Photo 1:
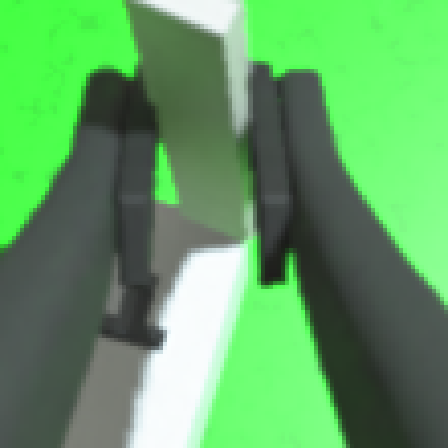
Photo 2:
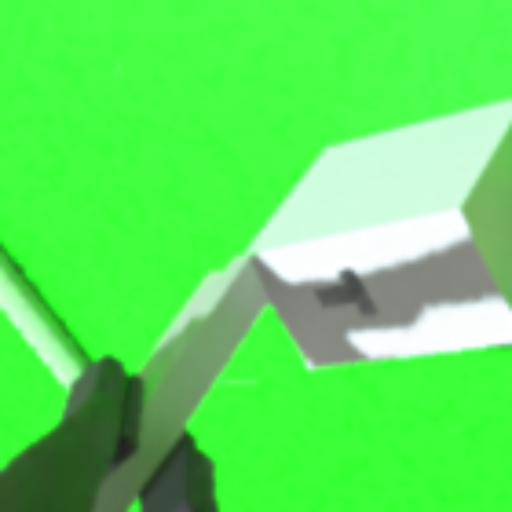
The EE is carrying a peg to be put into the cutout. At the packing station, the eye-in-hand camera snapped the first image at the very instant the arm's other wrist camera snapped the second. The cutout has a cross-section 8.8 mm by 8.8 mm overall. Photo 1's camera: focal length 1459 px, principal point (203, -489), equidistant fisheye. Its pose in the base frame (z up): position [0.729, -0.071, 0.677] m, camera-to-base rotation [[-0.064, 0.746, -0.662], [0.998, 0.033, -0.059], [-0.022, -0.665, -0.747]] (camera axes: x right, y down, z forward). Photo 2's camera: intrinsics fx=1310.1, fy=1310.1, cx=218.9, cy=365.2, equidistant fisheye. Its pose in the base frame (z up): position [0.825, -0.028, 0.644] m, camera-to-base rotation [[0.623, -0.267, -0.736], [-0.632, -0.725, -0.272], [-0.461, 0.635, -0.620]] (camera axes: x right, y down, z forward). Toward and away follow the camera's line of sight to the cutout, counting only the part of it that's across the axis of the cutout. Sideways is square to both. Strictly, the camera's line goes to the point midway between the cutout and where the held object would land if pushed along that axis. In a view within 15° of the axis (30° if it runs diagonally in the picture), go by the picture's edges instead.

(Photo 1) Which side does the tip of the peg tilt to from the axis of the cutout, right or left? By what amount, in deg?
2 deg right
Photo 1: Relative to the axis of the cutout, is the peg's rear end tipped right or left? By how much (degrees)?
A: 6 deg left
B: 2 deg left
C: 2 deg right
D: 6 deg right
B
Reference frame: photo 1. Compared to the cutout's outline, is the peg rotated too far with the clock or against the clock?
with
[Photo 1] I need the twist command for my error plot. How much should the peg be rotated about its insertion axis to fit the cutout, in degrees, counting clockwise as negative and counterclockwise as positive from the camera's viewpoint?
10°
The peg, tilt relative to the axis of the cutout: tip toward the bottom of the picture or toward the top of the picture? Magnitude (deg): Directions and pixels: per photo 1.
1 deg down
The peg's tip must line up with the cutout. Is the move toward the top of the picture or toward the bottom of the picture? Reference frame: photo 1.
Down
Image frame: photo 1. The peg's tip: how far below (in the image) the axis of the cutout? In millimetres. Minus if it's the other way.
-12.8
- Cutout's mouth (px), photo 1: (135, 307)
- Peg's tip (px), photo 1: (230, 197)
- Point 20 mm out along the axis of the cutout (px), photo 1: (121, 272)
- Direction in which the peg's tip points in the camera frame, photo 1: [0.06, 0.67, 0.74]
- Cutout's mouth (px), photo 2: (342, 295)
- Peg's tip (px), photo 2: (237, 279)
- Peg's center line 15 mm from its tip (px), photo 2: (191, 344)
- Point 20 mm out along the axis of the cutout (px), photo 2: (282, 383)
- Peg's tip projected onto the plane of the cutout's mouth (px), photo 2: (241, 273)
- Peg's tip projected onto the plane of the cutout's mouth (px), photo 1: (230, 200)
